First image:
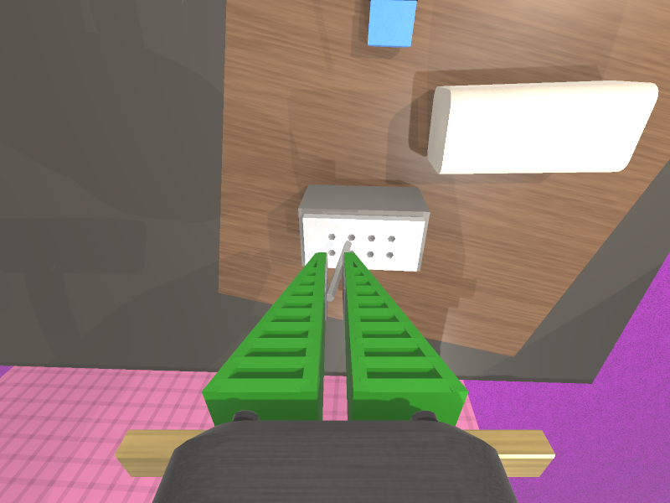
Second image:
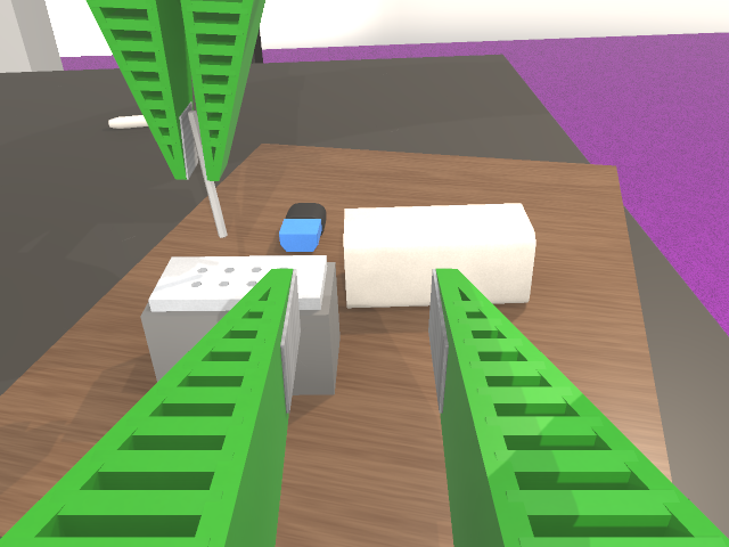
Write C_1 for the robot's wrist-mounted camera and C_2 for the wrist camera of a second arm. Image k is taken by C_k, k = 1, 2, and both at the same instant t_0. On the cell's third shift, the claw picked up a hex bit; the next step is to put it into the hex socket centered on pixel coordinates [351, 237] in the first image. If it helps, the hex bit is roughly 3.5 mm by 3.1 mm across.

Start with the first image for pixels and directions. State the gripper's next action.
Tilt the hex bit's tail end 6° right and 5° farther from the camera, pivoting on its tip. Shift the hex bit 0.1 cm right and 0.4 cm farther from the camera. Then guide it straight in.
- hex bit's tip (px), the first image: (348, 243)
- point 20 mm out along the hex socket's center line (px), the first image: (350, 256)
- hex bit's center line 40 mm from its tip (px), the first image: (333, 285)
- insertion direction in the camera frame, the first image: [0.07, -0.52, 0.85]
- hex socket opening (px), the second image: (229, 270)
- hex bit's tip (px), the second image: (223, 236)
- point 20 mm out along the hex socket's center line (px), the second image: (222, 225)
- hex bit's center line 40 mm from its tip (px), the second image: (197, 136)
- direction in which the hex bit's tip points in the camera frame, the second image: [0.14, 0.88, 0.45]
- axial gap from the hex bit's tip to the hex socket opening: 1.3 cm
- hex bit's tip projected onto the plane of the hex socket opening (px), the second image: (227, 265)
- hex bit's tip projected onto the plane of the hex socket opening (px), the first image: (349, 231)
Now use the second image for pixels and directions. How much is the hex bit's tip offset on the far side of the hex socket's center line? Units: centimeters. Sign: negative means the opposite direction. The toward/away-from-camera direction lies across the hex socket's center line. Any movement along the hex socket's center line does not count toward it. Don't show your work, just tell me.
0.4
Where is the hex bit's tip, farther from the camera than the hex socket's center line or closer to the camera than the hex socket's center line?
farther
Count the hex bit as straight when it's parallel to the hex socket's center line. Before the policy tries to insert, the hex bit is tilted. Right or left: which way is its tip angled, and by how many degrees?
Right, 5 degrees
